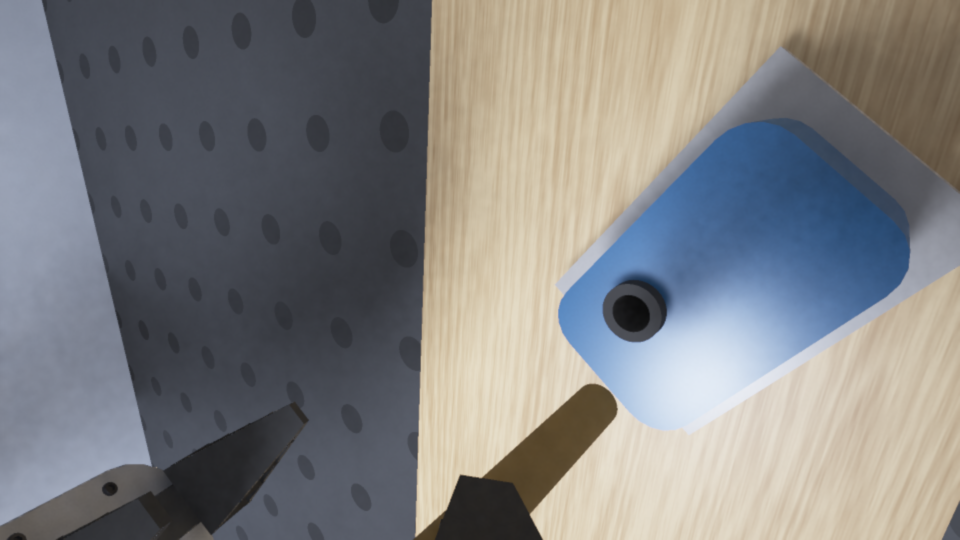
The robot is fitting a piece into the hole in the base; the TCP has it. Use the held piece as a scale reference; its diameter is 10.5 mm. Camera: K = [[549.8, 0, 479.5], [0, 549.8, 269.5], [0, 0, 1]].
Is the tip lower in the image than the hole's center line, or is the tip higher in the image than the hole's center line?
lower
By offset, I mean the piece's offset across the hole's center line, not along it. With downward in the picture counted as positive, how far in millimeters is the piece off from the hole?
+12.9 mm
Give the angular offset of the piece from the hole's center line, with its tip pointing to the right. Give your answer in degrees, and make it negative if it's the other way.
-1
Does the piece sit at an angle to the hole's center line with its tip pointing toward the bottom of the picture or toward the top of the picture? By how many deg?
down, 1°
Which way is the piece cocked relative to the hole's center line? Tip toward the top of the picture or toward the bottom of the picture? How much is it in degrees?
down, 1°
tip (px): (596, 403)
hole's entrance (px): (630, 313)
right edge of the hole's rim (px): (650, 318)
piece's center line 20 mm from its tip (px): (558, 442)
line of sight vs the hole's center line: 29°
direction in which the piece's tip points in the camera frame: [0.58, -0.22, 0.79]
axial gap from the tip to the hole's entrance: 0.0290 m
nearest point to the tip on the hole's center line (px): (584, 350)
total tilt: 2°
